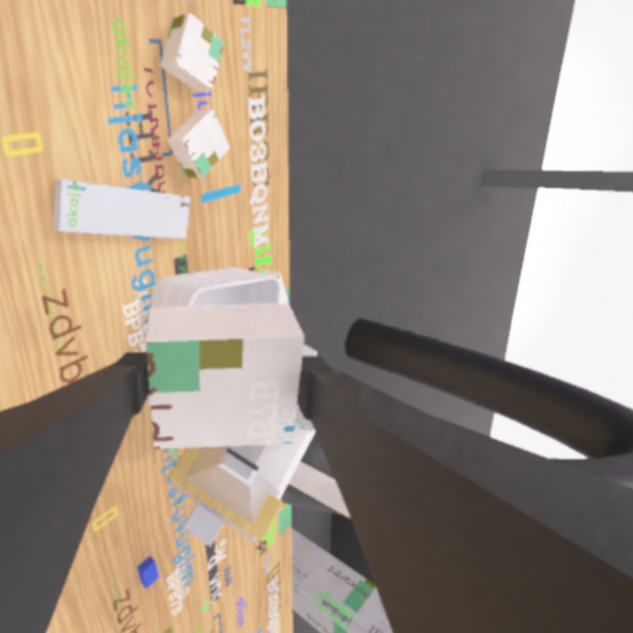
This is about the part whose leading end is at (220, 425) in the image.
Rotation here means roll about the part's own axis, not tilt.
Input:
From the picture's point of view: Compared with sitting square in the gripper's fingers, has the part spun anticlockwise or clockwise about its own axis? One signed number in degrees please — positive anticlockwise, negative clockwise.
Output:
+6

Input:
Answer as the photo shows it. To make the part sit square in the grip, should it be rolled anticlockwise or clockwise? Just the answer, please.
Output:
Clockwise
